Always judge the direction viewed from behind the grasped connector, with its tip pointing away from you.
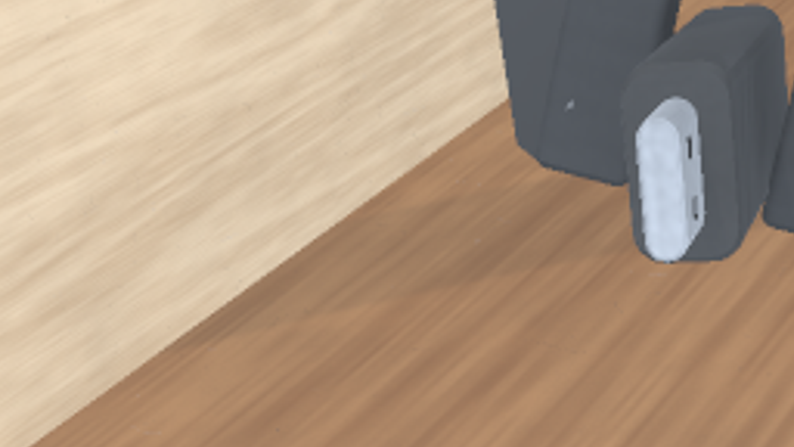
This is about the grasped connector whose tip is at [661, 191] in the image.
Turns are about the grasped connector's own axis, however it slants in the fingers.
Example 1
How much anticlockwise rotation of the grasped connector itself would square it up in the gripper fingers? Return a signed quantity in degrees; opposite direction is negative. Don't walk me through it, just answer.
18
